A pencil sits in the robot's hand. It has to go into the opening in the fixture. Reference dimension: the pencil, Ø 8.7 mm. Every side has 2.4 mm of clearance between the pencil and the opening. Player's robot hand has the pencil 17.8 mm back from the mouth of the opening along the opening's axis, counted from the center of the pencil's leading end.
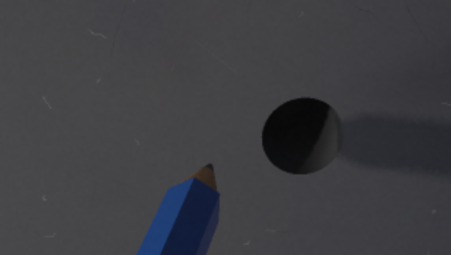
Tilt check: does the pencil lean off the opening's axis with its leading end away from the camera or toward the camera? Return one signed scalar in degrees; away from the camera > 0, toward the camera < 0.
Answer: 5

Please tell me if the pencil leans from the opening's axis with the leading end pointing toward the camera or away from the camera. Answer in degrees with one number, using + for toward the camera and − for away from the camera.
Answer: -5

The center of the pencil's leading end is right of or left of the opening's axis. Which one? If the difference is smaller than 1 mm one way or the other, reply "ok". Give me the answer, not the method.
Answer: Left

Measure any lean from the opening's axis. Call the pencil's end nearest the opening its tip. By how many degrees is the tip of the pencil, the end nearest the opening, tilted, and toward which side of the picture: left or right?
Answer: 12° to the right

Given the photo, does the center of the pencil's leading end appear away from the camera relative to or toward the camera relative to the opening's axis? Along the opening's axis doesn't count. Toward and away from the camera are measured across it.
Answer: Toward

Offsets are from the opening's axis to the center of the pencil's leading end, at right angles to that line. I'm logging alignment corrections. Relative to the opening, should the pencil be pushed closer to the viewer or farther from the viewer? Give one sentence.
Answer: It should be pushed farther from the viewer.
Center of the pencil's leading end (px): (210, 166)
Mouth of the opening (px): (302, 136)
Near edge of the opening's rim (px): (293, 99)
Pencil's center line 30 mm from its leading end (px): (176, 245)
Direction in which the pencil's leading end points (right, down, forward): [0.22, -0.42, 0.88]
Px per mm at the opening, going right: 6.2
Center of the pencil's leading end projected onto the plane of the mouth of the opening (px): (201, 123)
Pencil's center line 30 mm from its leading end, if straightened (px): (226, 251)
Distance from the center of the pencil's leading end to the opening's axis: 17 mm
